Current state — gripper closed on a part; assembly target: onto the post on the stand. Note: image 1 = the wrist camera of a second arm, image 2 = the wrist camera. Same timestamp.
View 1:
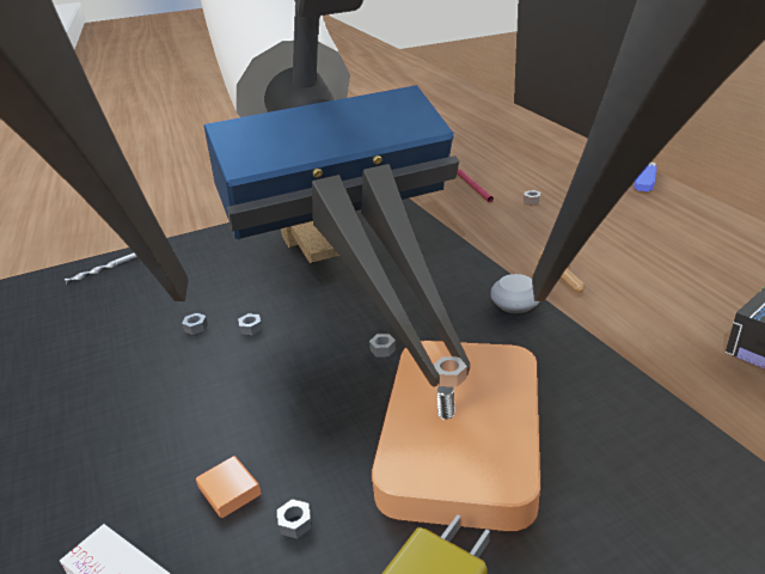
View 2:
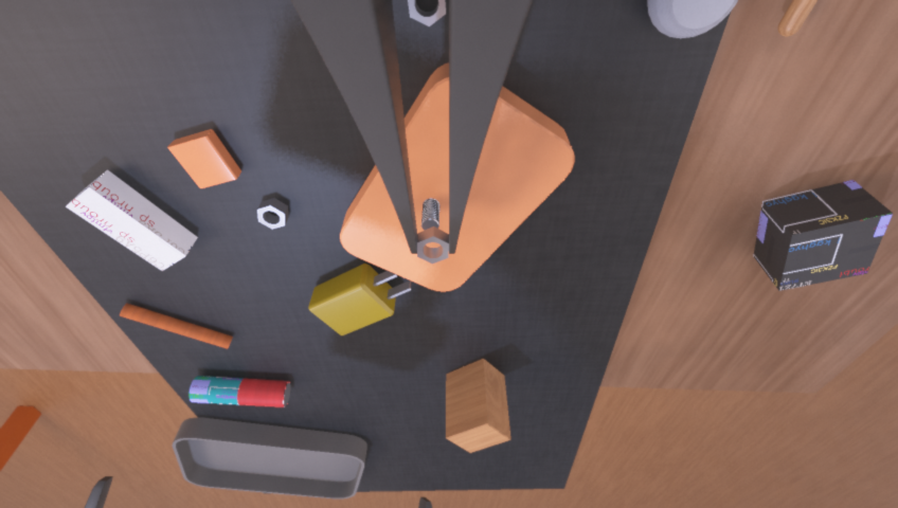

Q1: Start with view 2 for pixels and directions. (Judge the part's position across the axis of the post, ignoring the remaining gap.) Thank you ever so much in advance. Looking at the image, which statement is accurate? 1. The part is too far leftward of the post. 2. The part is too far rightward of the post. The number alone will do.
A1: 2
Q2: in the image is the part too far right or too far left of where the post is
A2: too far right
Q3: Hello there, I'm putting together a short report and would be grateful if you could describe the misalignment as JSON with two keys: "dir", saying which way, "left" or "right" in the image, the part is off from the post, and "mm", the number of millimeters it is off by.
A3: {"dir": "right", "mm": 2}
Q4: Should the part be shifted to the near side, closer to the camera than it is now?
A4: Yes
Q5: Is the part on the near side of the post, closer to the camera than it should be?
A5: No
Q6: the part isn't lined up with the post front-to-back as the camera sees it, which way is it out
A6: back, away from the camera
